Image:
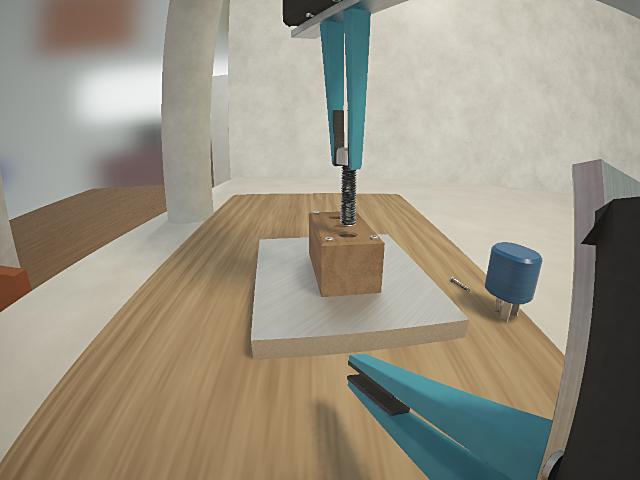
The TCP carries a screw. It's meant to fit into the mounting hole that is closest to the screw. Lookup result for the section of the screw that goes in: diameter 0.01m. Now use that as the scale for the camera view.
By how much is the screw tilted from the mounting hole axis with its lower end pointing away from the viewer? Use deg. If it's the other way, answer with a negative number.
0
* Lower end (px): x=347, y=224
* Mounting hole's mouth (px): x=347, y=234
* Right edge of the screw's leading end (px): x=355, y=224
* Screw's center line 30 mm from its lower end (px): x=348, y=178
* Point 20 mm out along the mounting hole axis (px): x=348, y=204
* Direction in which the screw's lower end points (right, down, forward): [-0.01, 0.94, 0.35]
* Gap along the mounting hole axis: 6.7 mm
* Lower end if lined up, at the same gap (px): x=347, y=224
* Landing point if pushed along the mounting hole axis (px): x=347, y=234
